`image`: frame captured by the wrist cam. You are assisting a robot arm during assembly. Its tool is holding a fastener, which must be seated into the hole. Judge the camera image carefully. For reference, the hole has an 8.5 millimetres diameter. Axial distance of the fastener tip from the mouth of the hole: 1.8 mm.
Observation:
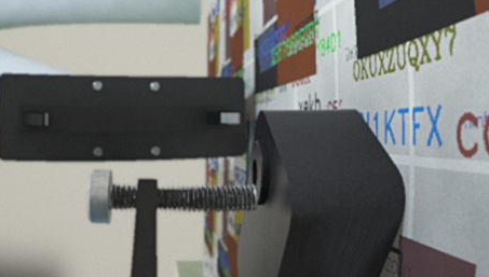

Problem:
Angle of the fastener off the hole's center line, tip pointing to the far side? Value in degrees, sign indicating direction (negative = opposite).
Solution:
0

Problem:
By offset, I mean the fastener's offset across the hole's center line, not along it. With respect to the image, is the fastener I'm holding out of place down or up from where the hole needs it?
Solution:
down

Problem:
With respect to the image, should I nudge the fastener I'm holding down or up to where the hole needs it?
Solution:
up

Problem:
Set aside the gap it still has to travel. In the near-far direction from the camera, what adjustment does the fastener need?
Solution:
Move it farther from the camera.

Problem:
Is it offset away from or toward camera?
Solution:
Toward

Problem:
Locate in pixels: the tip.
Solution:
[254, 198]

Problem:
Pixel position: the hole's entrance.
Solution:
[254, 173]

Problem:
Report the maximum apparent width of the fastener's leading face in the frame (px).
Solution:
27 px

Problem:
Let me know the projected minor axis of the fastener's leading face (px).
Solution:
5 px

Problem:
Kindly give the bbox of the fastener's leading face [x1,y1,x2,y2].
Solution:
[251, 185, 257, 212]

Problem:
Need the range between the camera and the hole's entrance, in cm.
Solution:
14.7 cm

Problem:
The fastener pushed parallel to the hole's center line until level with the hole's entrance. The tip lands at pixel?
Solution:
[260, 198]

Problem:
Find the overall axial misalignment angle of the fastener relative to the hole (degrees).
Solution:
0°
